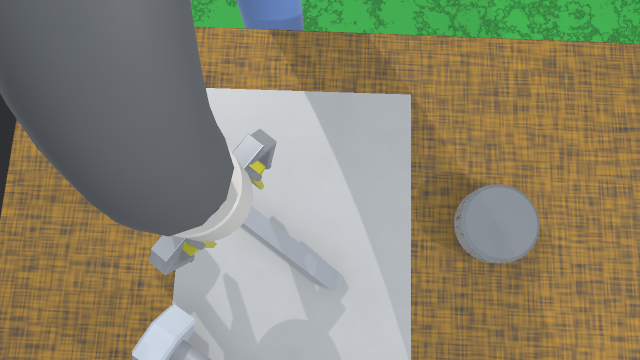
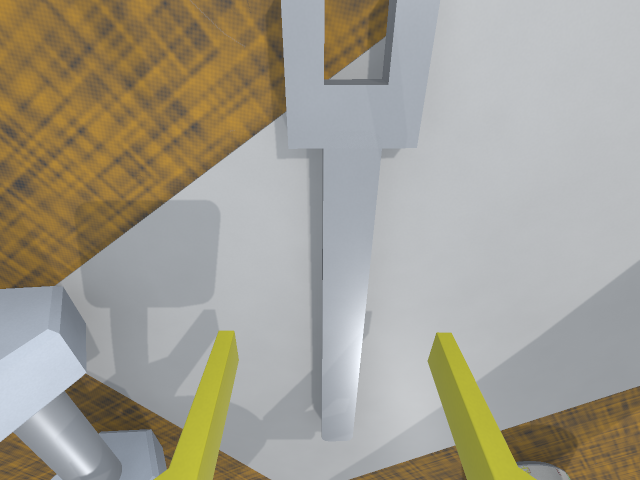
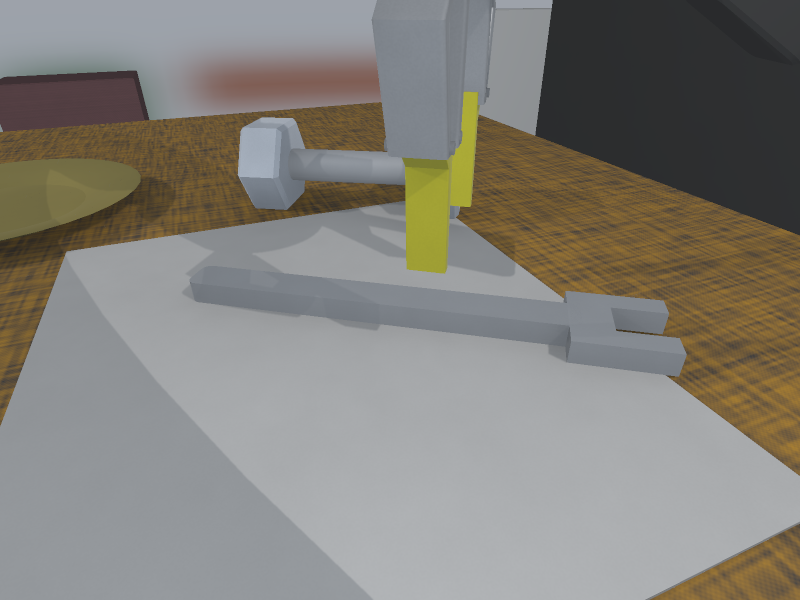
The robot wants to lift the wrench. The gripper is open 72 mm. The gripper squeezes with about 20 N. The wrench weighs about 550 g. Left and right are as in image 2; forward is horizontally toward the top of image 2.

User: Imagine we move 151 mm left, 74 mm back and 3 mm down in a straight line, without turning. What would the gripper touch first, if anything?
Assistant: The dumbbell
